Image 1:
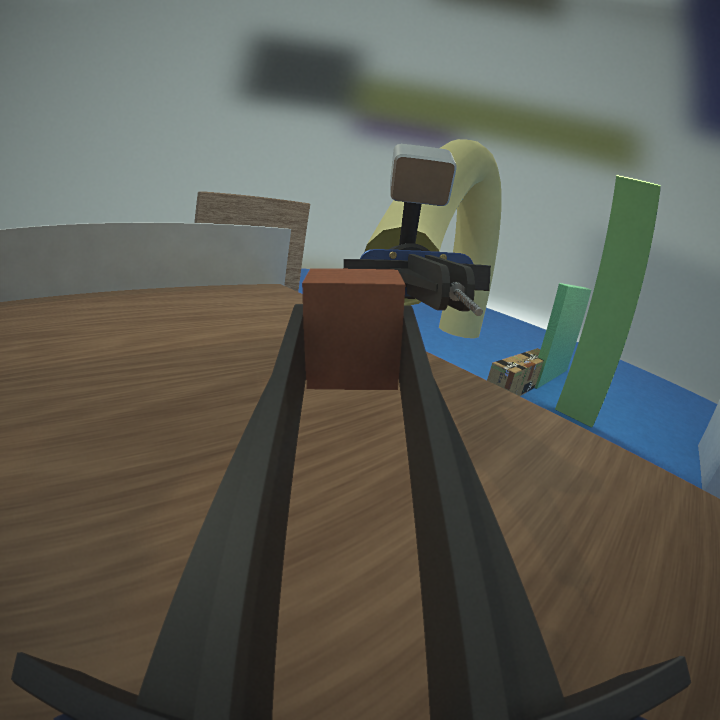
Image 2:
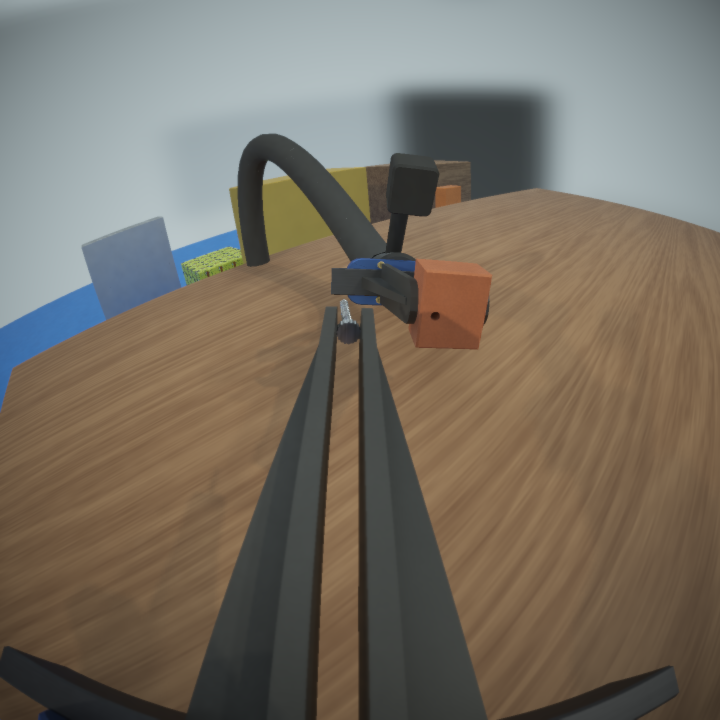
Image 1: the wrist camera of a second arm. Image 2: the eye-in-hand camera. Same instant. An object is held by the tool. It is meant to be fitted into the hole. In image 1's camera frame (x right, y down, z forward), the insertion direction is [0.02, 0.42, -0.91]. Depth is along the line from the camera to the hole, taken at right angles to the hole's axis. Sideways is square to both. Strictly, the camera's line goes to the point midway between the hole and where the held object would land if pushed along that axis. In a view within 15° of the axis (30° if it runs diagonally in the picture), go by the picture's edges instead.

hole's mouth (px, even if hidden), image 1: (375, 322)
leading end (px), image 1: (479, 312)
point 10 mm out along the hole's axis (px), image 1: (374, 312)
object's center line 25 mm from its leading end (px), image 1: (456, 291)
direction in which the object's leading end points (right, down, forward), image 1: [0.07, 0.42, -0.91]
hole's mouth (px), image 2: (435, 316)
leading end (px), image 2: (343, 303)
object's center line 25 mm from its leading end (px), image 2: (348, 331)
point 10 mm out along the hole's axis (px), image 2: (441, 326)
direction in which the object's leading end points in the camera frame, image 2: [-0.10, -0.45, 0.89]
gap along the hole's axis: 1.2 mm
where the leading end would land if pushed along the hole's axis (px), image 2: (343, 302)
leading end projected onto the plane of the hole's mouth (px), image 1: (480, 313)

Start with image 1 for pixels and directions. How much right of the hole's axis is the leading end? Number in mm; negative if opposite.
+31.2

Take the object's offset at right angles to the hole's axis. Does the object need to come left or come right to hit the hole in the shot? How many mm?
Left, 31.2 mm

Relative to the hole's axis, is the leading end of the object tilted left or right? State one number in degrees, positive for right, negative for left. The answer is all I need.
+3

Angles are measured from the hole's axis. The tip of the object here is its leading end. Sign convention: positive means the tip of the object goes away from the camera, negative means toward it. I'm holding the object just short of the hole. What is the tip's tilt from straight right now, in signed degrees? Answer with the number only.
2

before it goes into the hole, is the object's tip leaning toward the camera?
no
